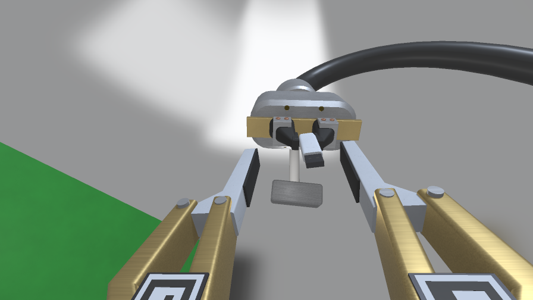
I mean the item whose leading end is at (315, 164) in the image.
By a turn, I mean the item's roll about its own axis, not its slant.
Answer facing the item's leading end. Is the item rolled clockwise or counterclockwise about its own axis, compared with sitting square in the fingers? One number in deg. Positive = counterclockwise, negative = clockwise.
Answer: +10

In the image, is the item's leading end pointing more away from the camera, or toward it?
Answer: toward

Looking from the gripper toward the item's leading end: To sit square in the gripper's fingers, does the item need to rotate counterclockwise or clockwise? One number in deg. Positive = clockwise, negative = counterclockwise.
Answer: -10

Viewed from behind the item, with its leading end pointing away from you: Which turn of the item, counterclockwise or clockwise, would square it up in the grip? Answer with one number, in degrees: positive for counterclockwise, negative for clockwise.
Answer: +10

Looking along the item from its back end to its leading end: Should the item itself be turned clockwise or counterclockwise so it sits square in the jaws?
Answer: counterclockwise
